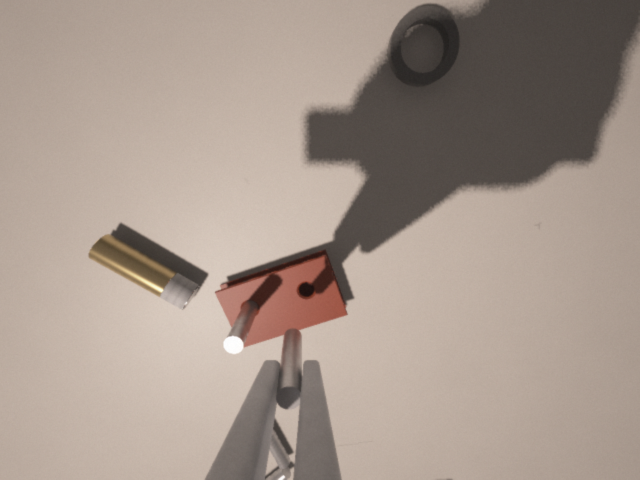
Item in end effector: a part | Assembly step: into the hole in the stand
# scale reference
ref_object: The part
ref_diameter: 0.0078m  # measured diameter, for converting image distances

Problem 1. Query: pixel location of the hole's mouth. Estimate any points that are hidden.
[306, 290]
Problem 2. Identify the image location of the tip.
[292, 336]
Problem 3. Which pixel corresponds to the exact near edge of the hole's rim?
[307, 282]
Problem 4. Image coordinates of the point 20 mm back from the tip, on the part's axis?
[291, 362]
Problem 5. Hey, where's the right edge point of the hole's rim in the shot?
[314, 291]
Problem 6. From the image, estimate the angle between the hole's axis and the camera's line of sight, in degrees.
25
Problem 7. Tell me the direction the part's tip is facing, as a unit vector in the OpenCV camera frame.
[-0.06, -0.16, 0.99]
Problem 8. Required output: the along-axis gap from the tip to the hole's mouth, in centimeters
2.46
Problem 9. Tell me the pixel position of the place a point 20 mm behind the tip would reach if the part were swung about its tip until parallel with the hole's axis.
[288, 368]
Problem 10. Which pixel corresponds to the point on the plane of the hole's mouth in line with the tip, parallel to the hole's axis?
[296, 309]
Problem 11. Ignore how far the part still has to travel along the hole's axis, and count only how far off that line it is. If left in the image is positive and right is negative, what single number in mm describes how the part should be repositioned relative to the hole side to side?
-3.6 mm
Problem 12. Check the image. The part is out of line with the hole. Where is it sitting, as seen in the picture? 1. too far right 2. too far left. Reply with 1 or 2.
2
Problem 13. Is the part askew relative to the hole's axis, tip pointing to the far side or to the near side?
far side
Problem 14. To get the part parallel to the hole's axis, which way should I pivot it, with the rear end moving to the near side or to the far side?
far side
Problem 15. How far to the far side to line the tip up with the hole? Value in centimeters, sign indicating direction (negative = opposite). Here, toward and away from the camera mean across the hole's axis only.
-1.08
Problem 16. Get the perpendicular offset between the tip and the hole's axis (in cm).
1.14
